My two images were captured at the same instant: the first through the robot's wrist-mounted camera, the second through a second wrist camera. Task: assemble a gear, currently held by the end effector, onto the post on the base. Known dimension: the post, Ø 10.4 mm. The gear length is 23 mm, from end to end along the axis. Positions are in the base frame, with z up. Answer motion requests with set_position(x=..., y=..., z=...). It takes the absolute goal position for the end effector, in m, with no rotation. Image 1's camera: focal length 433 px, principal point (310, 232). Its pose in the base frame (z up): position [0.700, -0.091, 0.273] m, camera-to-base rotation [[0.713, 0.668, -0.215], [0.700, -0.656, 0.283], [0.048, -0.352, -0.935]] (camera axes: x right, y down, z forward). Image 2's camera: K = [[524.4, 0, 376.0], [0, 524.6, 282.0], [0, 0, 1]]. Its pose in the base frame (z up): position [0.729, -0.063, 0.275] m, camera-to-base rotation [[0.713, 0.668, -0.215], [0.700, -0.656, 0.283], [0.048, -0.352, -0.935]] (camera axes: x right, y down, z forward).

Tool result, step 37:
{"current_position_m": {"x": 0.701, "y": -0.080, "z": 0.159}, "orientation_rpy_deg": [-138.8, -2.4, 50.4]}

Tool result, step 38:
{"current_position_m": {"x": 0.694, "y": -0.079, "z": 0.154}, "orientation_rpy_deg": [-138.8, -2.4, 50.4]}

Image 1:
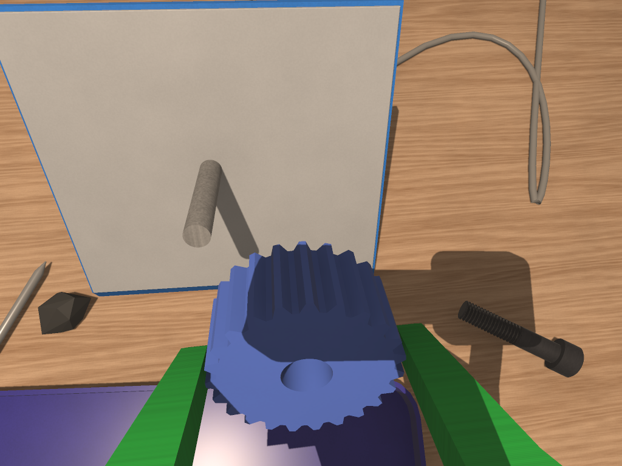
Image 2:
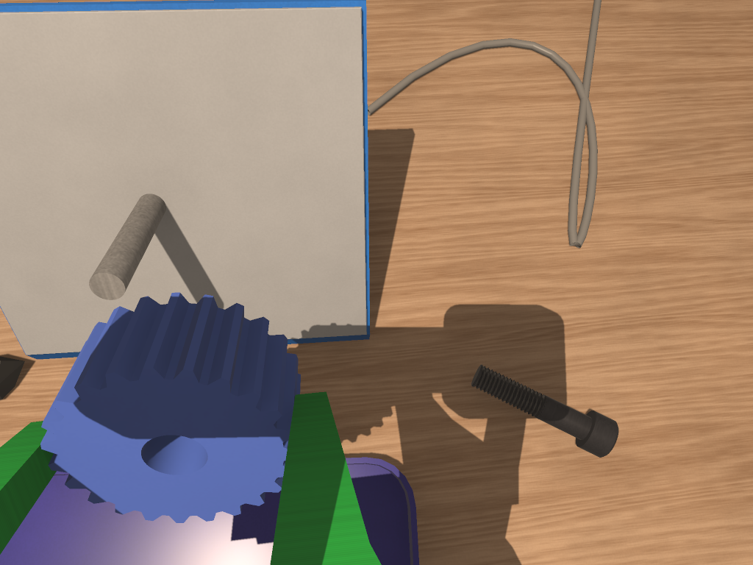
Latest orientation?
[-138.8, -2.4, 50.4]
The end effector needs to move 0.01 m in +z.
set_position(x=0.694, y=-0.079, z=0.164)
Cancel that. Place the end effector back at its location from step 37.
set_position(x=0.701, y=-0.080, z=0.159)
